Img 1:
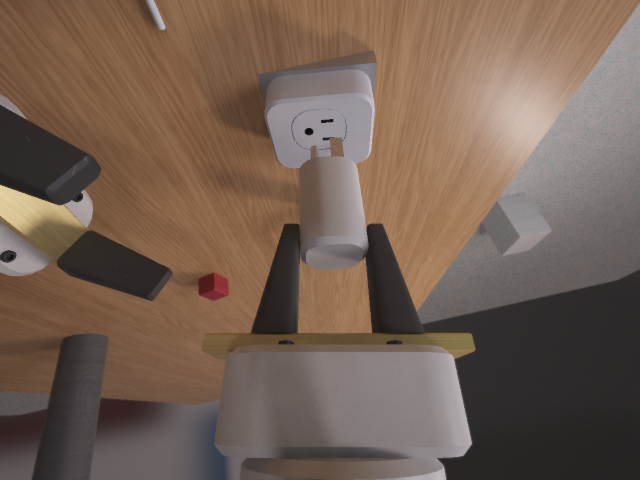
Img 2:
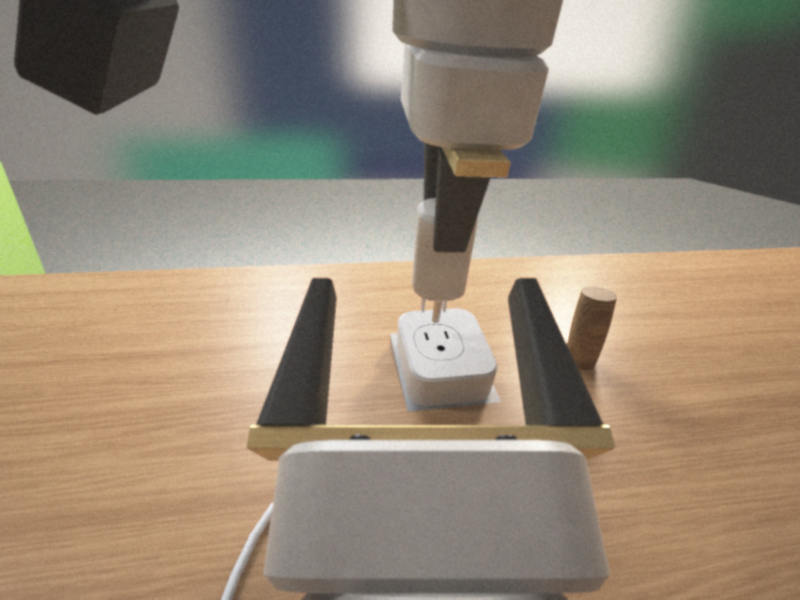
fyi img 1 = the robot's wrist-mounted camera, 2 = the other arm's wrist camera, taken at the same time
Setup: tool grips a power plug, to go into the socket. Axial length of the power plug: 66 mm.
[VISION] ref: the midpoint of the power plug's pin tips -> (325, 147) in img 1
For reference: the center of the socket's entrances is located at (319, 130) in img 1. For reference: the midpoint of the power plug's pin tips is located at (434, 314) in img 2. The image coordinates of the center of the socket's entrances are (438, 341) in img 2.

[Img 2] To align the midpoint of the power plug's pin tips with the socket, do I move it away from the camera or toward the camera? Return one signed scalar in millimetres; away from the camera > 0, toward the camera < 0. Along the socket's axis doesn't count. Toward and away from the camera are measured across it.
-1.9
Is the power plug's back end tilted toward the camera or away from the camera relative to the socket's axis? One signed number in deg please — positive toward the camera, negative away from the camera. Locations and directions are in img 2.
-2
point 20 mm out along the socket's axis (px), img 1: (319, 155)
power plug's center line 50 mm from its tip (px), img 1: (331, 225)
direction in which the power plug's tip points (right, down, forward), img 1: [-0.04, -0.86, 0.50]
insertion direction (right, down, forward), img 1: [-0.01, -0.87, 0.50]
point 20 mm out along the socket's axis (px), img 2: (442, 316)
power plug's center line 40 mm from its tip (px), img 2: (441, 255)
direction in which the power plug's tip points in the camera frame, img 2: [-0.05, 0.81, 0.59]
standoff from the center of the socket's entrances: 18.4 mm
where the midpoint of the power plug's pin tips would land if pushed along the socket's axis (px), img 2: (430, 338)
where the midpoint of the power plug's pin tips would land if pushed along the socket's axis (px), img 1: (324, 124)
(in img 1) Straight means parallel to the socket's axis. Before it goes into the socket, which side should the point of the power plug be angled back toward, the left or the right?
It should be angled back toward the right.
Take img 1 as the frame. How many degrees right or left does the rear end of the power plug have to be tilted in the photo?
2° left.
